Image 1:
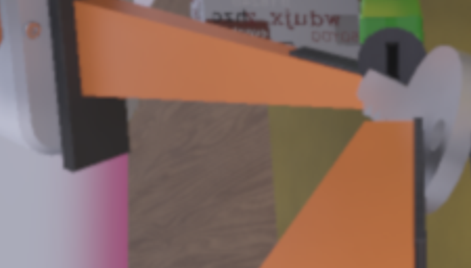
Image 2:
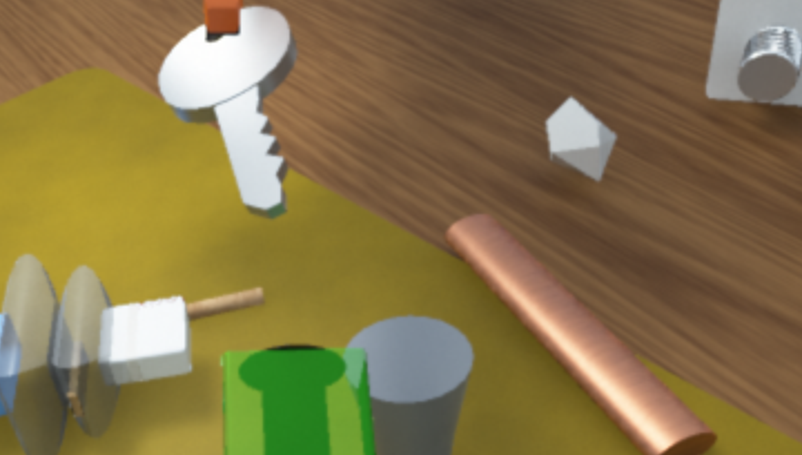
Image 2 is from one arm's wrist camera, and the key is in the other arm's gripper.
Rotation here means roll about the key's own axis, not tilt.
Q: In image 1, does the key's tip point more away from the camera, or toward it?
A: away
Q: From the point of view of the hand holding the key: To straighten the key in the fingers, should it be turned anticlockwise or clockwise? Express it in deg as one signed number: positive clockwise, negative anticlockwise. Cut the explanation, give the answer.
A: -21
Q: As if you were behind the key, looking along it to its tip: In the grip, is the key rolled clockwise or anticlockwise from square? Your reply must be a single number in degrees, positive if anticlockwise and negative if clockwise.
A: -21
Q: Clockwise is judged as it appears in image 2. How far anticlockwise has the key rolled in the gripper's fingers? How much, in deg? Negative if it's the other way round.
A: +21
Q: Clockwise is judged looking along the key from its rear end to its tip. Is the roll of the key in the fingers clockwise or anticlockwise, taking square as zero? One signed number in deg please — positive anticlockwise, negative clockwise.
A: -21
